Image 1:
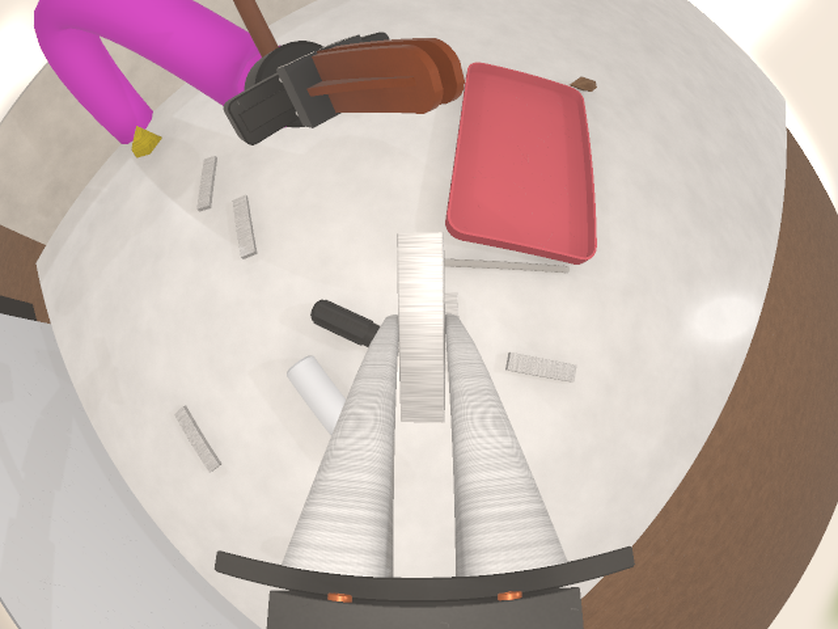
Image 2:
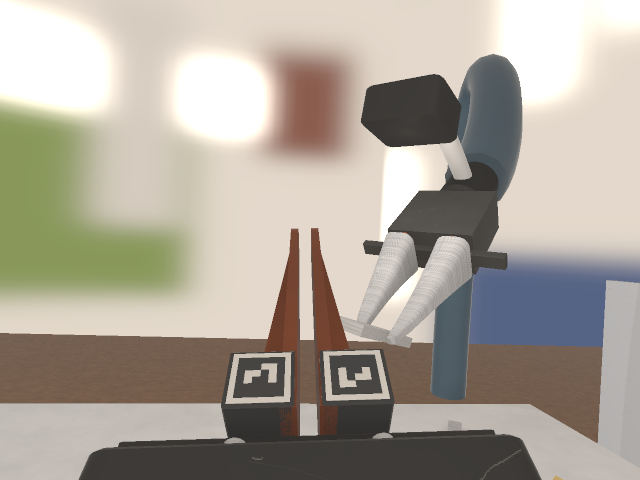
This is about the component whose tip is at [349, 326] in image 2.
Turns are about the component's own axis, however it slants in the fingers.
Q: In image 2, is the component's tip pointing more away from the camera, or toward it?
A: Toward
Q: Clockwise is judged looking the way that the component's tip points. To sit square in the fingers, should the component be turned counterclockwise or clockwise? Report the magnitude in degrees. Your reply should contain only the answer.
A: Clockwise, 6°
